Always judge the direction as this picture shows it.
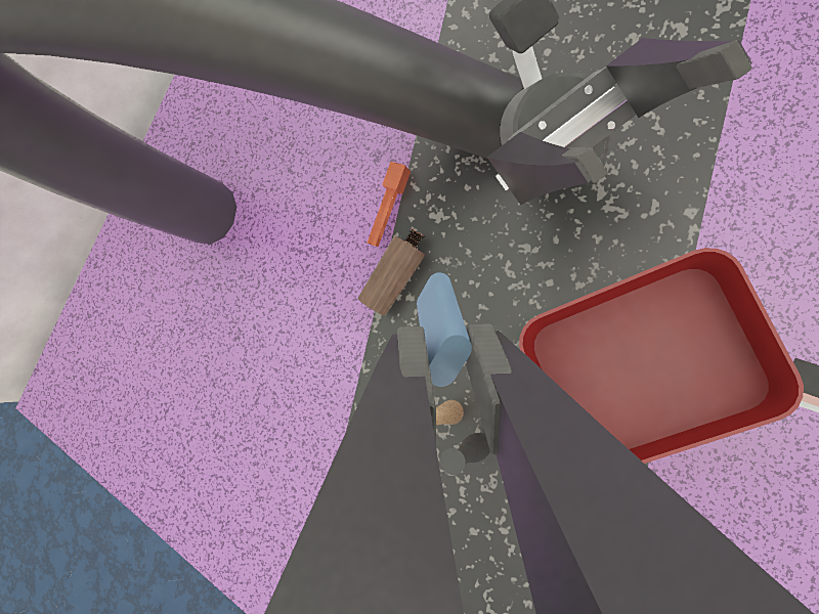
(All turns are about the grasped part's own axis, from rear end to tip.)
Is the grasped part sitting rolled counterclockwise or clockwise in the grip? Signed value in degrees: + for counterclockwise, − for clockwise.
-29
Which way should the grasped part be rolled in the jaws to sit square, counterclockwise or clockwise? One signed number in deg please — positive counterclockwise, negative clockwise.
+29
